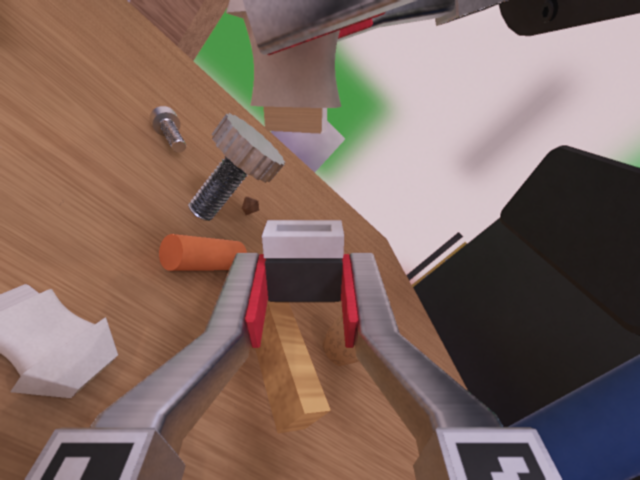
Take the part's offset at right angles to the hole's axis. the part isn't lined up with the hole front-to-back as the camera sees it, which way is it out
back, away from the camera

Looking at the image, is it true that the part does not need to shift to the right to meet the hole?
No

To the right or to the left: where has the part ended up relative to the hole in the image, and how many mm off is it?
To the left, 1.6 mm

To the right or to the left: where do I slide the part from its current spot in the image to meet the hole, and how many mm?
To the right, 1.6 mm
